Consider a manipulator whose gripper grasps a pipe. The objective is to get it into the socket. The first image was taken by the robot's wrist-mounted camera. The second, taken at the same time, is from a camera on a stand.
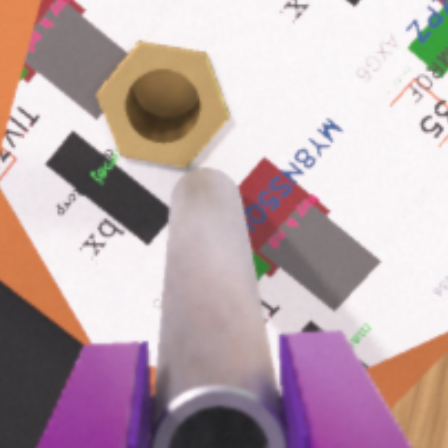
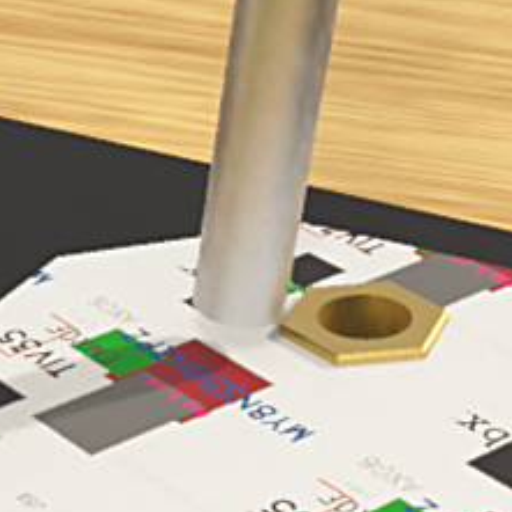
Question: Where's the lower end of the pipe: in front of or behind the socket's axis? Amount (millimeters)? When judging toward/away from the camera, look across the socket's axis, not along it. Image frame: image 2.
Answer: In front, 5 mm
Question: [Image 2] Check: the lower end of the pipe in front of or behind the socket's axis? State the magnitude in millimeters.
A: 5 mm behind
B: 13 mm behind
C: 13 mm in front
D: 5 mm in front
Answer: D
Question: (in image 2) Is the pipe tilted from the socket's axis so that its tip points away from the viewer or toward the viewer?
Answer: Away
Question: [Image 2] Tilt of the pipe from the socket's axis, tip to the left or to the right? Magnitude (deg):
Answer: Left, 8 degrees
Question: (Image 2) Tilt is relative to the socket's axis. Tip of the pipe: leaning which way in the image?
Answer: Left
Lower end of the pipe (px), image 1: [205, 202]
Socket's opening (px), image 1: [162, 106]
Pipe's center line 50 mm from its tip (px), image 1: [208, 261]
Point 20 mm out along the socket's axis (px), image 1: [156, 137]
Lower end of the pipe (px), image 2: [238, 303]
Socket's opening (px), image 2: [364, 316]
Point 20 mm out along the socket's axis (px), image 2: [369, 176]
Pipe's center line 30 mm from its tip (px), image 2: [272, 91]
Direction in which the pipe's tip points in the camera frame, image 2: [-0.12, 0.78, 0.61]
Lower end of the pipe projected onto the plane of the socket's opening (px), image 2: [238, 333]
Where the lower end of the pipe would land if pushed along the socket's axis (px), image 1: [206, 195]
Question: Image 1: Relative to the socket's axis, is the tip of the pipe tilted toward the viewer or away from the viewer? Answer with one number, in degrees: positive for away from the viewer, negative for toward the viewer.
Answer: 9
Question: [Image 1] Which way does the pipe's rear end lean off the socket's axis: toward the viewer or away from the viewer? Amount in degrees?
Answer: Toward, 9 degrees
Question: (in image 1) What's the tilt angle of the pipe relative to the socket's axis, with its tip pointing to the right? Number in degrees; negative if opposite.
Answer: -1
